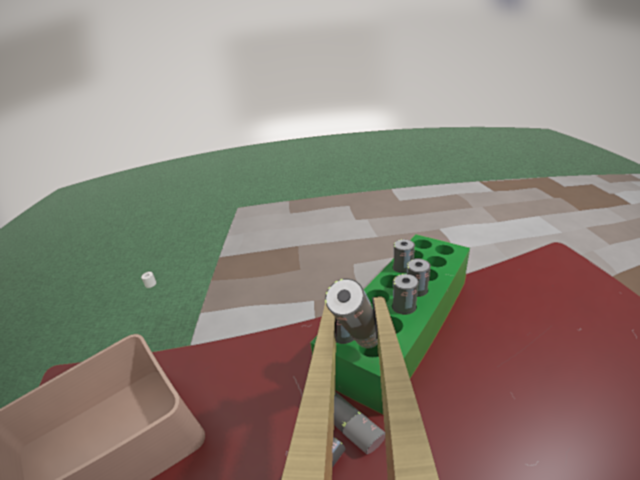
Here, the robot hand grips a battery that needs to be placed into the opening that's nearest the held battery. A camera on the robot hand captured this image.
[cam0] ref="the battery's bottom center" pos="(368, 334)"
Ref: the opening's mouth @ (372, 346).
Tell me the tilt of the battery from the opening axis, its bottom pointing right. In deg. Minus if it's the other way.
9
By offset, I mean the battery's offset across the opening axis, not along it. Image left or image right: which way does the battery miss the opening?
Image left
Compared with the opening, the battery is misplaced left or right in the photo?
Left
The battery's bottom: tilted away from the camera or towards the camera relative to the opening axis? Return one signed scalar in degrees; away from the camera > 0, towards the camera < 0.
29
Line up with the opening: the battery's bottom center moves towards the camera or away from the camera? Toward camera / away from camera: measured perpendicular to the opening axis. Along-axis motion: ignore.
away
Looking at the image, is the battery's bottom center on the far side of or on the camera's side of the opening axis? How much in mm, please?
4 mm to the camera's side
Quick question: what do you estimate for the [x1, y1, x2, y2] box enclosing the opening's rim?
[358, 336, 387, 357]
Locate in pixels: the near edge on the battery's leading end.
(369, 347)
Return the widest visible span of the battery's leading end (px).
29
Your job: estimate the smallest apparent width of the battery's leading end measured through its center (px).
27
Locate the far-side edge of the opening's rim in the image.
(372, 336)
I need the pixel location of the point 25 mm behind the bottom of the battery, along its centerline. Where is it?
(361, 322)
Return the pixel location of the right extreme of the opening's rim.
(387, 346)
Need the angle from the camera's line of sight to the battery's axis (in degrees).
18
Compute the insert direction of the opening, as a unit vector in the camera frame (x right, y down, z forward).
[0.10, 0.87, 0.48]
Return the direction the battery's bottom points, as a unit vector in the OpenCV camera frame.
[0.30, 0.52, 0.80]
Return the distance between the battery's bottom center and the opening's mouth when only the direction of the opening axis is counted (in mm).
16
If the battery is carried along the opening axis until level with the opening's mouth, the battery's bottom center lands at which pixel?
(368, 350)
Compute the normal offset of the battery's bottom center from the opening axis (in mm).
5
